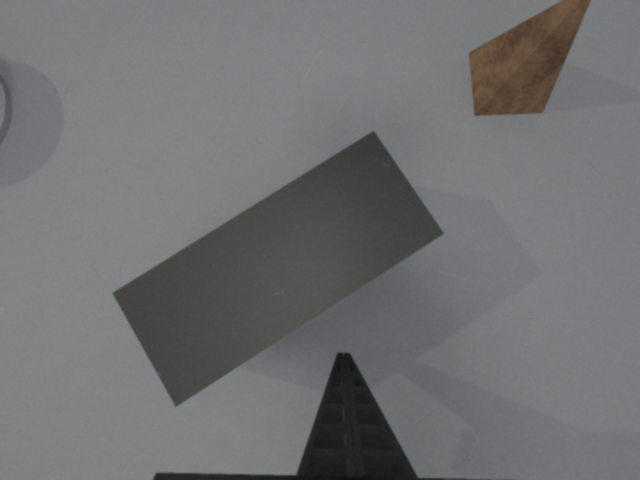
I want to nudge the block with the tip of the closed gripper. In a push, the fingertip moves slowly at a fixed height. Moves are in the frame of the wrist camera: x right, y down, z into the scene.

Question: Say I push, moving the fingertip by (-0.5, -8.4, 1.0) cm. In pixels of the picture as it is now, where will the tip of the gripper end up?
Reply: (332, 196)

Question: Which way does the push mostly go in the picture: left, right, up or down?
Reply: up

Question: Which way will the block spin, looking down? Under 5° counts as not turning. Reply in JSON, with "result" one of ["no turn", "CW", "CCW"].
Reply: {"result": "CCW"}

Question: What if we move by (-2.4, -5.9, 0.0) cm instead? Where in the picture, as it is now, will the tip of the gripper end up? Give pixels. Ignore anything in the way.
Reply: (297, 242)

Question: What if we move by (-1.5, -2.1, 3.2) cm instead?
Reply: (314, 305)

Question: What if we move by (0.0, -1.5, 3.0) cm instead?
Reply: (340, 315)
